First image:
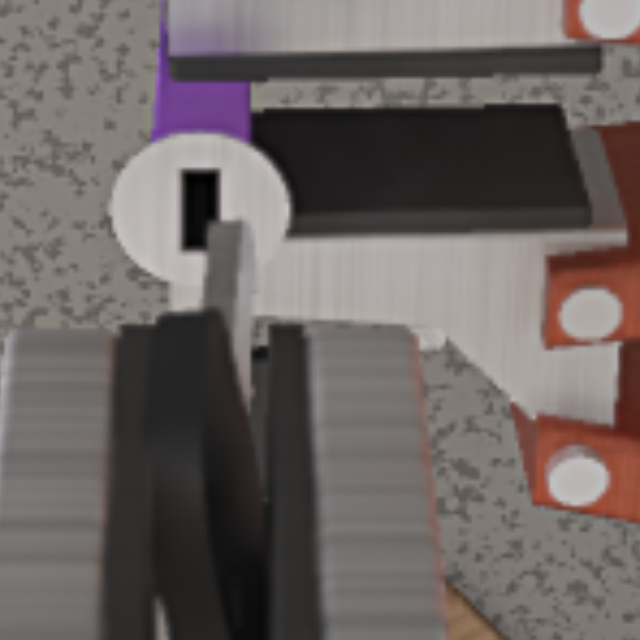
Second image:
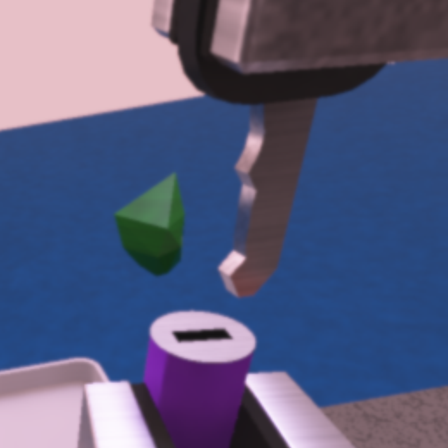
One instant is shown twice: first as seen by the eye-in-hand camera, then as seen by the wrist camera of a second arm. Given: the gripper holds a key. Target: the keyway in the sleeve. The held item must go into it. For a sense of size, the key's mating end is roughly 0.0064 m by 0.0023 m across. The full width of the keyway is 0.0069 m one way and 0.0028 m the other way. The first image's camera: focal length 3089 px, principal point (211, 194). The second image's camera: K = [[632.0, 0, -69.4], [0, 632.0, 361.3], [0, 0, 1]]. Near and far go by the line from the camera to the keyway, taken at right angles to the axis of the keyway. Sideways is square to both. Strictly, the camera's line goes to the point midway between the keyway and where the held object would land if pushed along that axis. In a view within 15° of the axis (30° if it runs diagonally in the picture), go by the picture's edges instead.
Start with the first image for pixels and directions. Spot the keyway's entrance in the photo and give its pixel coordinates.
(199, 210)
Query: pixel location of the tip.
(236, 238)
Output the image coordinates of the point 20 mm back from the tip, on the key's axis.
(222, 407)
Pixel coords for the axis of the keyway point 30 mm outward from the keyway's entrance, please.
(187, 462)
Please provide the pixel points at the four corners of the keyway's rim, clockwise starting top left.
(179, 167), (219, 167), (219, 253), (180, 252)
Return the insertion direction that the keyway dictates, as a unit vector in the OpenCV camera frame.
[0.02, -0.51, 0.86]
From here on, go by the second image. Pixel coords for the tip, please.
(240, 292)
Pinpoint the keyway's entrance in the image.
(201, 335)
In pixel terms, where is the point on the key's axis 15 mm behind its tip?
(267, 162)
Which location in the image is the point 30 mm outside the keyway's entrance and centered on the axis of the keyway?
(252, 81)
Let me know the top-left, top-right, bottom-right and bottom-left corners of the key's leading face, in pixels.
(227, 289), (242, 287), (253, 295), (238, 297)
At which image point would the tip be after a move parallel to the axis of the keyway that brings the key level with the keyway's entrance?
(228, 345)
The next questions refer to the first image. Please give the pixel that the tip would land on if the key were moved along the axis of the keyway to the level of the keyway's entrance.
(238, 182)
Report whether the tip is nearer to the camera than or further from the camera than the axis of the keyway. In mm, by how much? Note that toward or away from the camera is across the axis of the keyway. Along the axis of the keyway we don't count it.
2 mm nearer
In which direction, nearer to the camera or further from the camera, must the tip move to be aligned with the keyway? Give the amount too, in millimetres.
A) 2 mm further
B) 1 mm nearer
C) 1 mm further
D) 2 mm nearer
A
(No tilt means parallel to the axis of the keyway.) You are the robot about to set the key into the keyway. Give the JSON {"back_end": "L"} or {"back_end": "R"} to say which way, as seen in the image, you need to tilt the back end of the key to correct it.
{"back_end": "R"}
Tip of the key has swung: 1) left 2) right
2
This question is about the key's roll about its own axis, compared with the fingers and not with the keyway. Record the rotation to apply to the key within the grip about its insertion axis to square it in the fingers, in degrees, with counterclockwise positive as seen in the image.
-10°
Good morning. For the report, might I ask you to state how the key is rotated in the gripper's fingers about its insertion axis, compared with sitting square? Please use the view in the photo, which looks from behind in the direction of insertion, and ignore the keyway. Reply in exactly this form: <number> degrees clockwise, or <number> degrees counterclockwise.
10 degrees counterclockwise
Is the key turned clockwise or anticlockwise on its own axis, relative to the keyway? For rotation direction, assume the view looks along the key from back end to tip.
Anticlockwise
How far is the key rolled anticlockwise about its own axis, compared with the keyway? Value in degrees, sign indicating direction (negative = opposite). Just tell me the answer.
10
